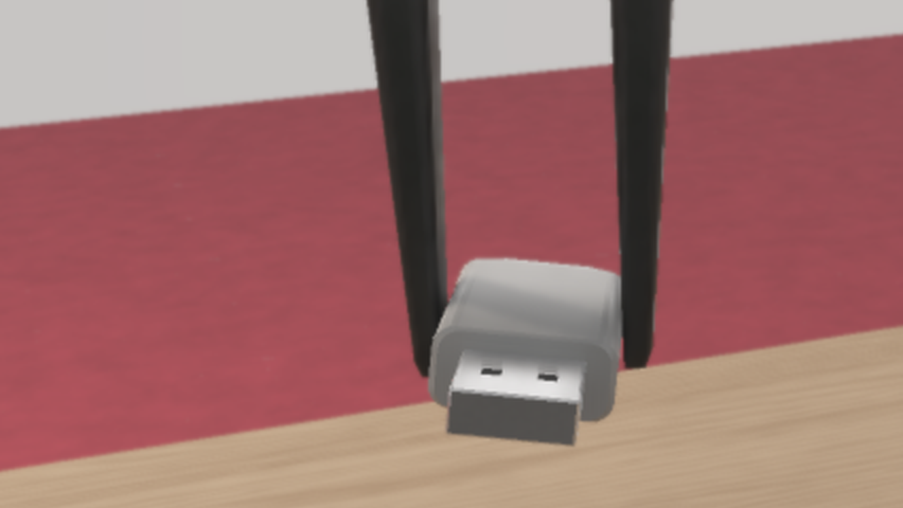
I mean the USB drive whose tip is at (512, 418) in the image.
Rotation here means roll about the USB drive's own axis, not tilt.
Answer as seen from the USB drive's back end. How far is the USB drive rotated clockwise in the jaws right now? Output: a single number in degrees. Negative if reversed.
-9
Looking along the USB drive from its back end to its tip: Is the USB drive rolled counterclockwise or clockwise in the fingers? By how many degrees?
9° counterclockwise
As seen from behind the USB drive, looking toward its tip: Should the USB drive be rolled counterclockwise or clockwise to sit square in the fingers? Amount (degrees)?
9° clockwise
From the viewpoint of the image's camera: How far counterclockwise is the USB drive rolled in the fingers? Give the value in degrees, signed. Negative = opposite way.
-9
